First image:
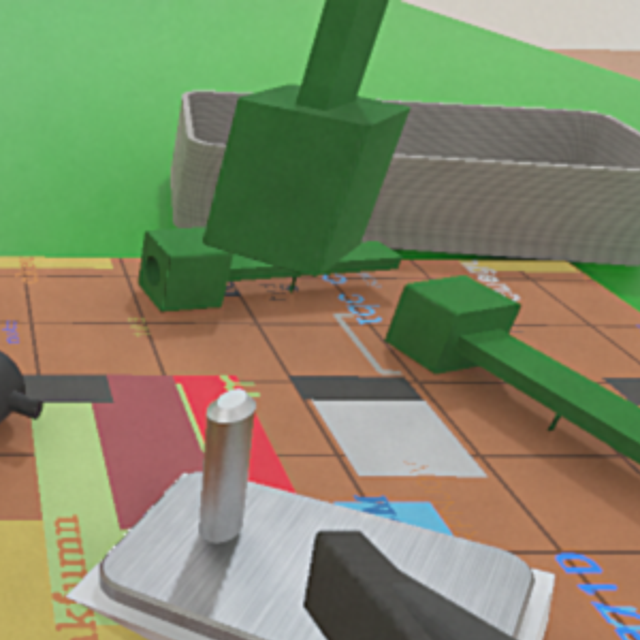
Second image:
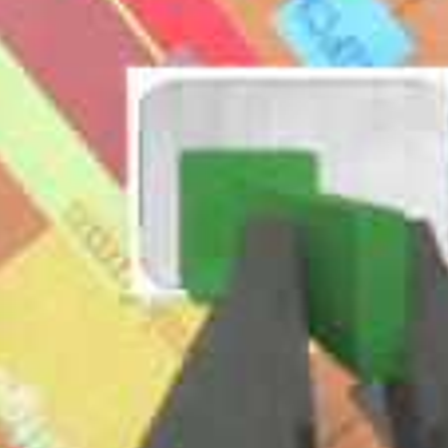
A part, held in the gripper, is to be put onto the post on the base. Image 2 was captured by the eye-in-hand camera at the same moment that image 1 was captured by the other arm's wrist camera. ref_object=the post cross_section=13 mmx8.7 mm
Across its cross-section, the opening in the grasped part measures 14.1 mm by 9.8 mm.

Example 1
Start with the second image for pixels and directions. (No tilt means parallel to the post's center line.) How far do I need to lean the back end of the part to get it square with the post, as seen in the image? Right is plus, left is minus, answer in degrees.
-10°

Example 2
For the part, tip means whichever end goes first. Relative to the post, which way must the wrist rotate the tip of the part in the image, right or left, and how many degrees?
Right, 10 degrees

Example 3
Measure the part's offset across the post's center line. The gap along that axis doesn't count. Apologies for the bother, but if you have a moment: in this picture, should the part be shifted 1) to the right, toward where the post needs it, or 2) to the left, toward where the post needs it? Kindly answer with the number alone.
2

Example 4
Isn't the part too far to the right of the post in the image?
Yes

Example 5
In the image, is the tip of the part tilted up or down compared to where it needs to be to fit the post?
down
